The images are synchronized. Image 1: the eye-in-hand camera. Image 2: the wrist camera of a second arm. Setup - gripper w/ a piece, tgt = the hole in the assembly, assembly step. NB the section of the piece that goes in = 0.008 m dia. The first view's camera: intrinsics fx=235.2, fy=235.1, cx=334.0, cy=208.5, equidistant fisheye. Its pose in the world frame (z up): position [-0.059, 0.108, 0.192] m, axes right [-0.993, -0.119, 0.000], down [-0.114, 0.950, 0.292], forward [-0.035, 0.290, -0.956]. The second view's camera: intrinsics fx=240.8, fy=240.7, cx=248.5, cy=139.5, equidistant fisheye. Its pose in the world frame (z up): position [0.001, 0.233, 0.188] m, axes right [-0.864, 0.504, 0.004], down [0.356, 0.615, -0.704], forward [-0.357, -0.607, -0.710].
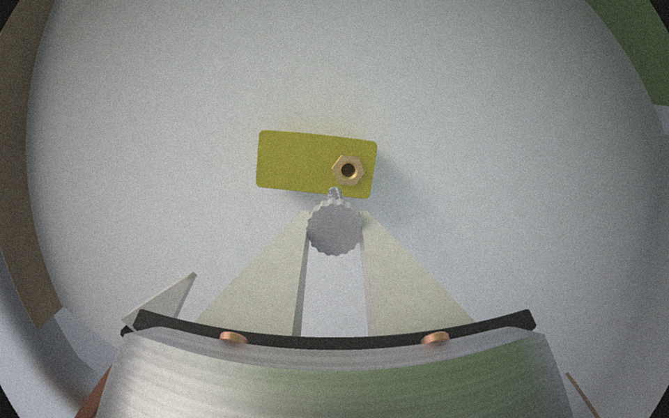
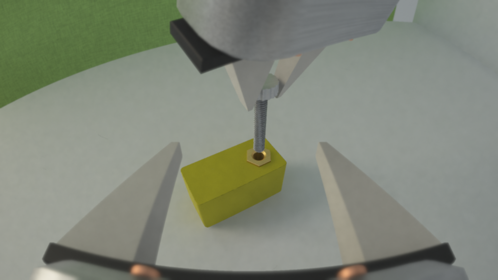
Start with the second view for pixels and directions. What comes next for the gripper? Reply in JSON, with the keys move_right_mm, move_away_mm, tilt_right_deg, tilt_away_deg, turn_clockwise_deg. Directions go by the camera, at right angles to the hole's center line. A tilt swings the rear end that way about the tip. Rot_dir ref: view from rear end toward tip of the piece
{"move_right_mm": 0.1, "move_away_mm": 13.3, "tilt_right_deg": 0, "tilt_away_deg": 0, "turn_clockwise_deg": 0}

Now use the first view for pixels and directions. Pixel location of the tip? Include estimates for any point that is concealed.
(334, 193)

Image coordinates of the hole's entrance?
(348, 170)

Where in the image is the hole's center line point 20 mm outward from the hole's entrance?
(350, 175)

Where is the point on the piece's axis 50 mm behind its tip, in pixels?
(334, 225)

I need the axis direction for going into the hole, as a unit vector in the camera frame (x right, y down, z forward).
[0.00, -0.29, 0.96]

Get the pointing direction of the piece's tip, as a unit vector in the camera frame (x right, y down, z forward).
[0.00, -0.29, 0.96]

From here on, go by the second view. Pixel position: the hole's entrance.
(258, 155)

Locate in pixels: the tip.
(258, 148)

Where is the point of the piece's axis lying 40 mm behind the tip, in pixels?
(260, 102)

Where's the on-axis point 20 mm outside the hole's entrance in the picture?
(259, 137)

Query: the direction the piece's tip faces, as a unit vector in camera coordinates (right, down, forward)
[0.00, 0.70, 0.71]

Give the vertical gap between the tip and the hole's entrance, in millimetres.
22.2 mm

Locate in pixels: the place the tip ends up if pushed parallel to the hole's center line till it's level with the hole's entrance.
(257, 168)

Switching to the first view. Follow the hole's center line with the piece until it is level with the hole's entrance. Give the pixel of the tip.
(334, 185)
